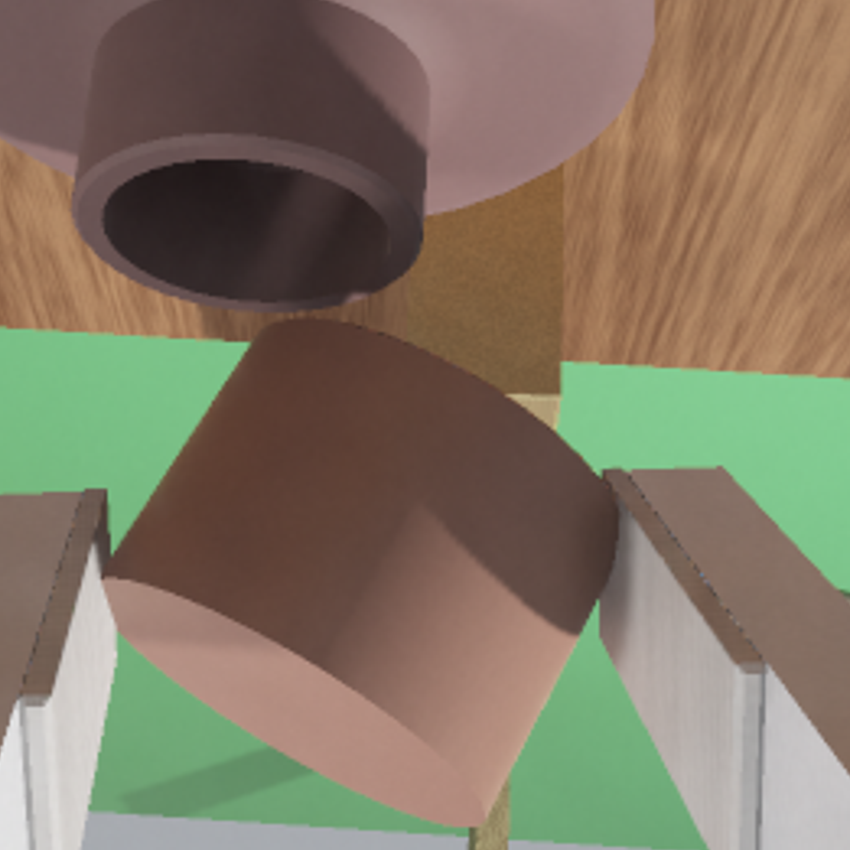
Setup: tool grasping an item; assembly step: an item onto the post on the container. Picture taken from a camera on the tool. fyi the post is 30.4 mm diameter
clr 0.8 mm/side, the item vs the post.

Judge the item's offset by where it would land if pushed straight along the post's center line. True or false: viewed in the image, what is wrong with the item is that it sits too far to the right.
True
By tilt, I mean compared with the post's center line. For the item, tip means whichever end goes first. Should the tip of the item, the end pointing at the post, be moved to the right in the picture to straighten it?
No
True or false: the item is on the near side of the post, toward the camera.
False
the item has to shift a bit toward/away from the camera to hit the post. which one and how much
toward, 7 mm
